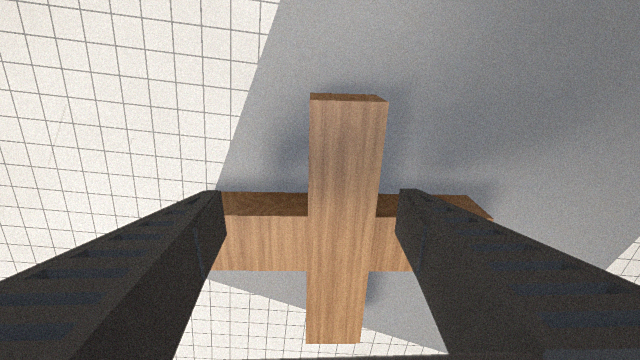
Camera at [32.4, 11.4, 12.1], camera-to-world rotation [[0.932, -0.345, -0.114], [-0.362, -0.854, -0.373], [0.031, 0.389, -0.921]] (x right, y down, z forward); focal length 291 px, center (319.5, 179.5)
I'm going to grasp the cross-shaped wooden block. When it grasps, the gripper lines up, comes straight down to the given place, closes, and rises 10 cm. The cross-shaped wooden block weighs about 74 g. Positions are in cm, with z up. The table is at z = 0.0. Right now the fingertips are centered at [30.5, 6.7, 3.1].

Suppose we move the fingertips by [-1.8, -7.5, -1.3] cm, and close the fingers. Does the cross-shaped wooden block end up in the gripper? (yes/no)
yes

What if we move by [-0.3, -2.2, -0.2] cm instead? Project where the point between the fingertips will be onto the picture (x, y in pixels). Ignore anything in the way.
[326, 256]

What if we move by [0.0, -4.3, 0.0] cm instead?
[350, 297]

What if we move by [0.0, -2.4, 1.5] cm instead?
[337, 290]
